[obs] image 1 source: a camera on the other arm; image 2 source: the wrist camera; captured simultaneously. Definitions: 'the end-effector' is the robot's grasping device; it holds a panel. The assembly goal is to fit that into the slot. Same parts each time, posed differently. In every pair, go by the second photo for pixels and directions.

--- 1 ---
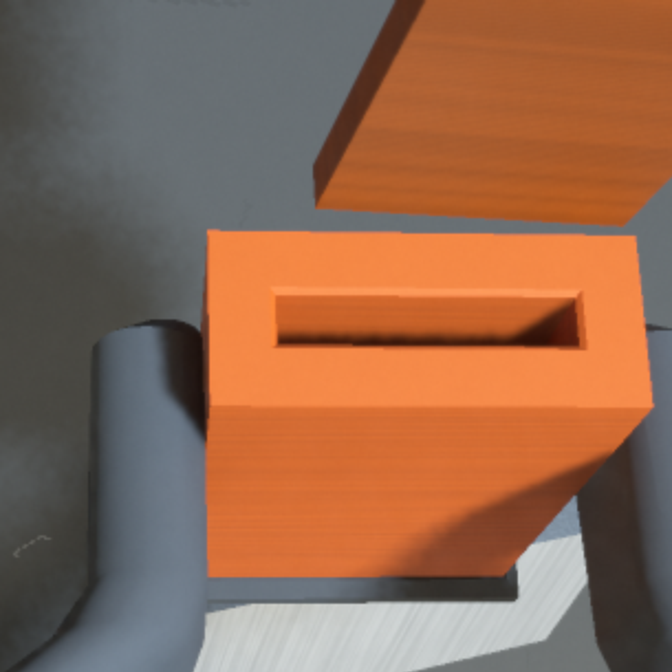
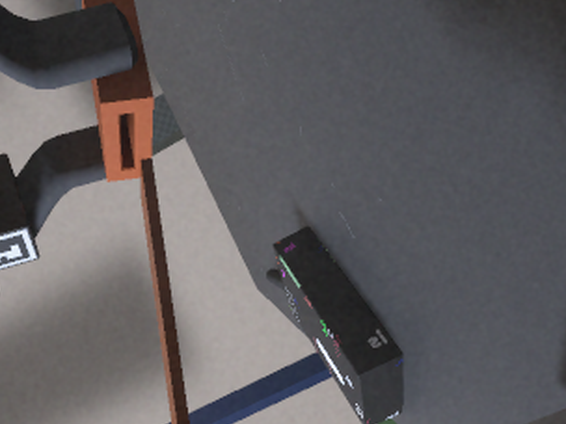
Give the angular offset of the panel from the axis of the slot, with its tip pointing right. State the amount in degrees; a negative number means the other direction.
2.2

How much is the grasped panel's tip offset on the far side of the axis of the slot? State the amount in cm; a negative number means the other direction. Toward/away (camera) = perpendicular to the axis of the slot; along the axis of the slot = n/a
0.09

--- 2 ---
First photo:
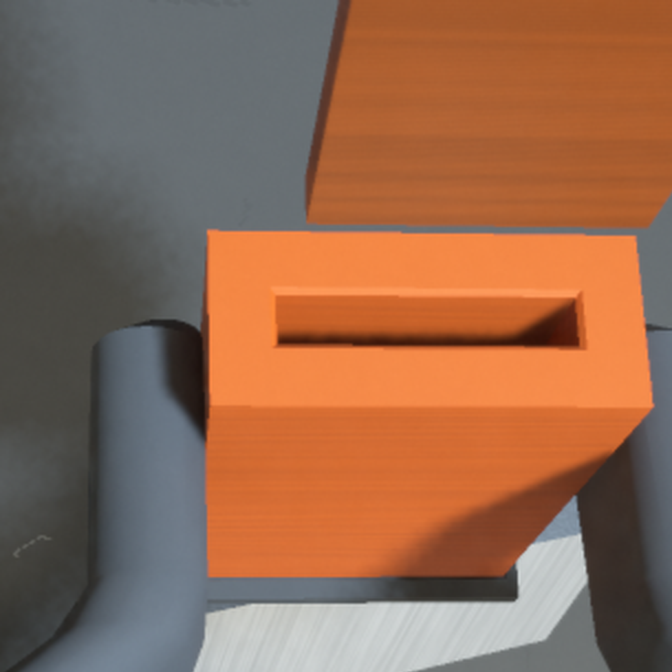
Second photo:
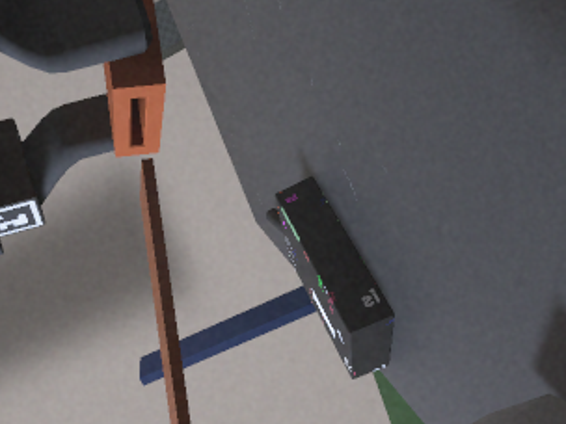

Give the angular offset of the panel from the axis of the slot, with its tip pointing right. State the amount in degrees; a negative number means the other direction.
0.0

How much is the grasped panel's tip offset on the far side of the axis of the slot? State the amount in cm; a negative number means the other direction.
0.00

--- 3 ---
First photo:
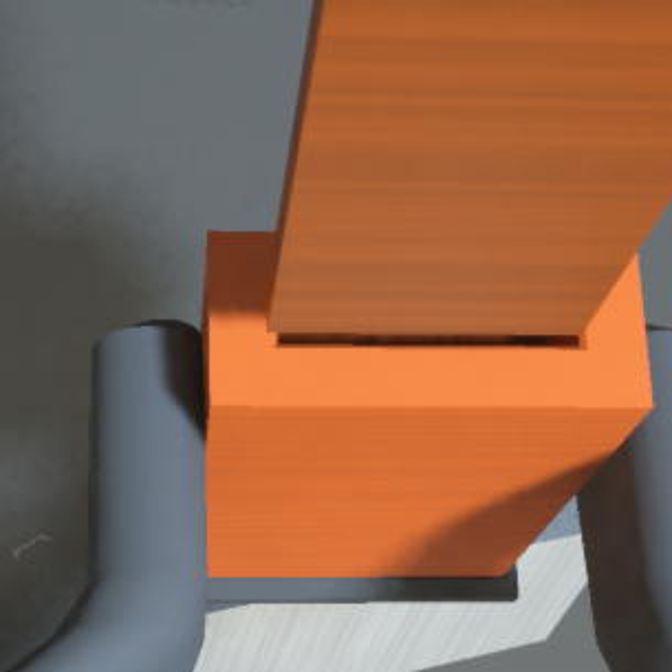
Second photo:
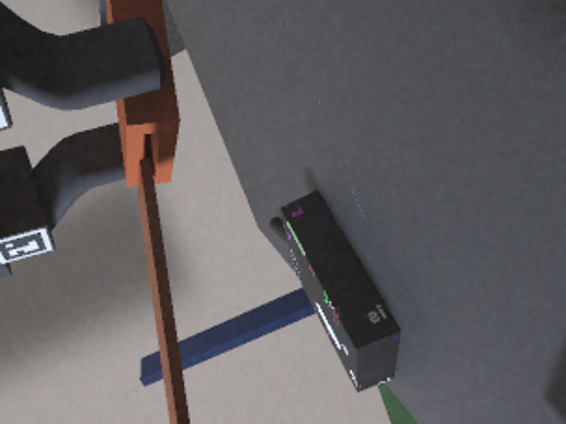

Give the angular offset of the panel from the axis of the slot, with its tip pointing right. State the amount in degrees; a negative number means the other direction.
-0.4

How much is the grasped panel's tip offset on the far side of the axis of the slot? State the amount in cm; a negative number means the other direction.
-0.17

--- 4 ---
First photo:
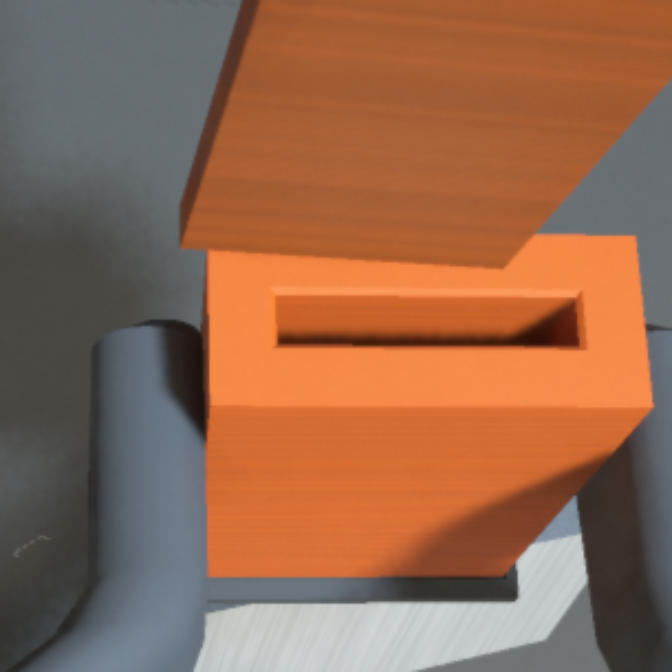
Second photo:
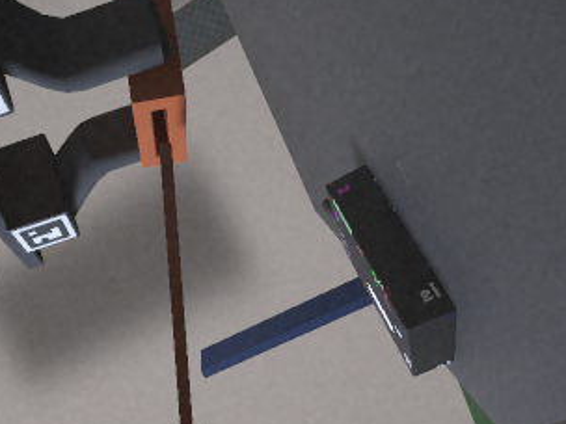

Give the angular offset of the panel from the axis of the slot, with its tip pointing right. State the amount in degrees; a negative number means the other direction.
3.9

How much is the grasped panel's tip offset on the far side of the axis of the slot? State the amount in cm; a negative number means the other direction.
-0.61

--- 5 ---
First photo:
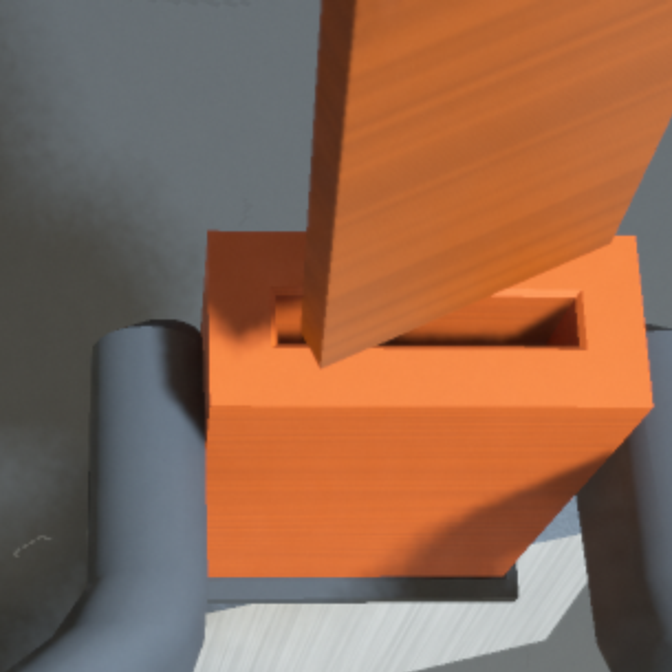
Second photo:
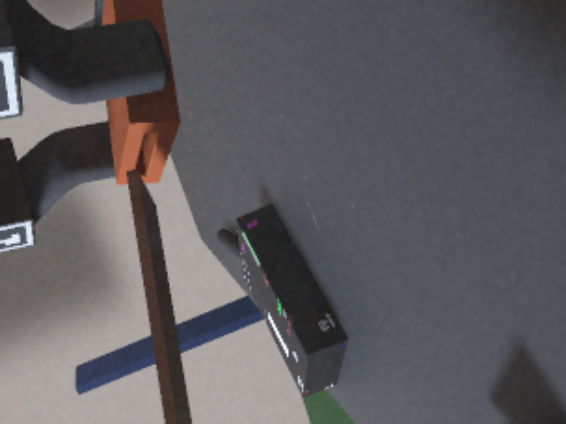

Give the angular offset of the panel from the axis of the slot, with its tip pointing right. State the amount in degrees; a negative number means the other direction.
-1.2

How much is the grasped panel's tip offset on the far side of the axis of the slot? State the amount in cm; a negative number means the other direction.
-0.05
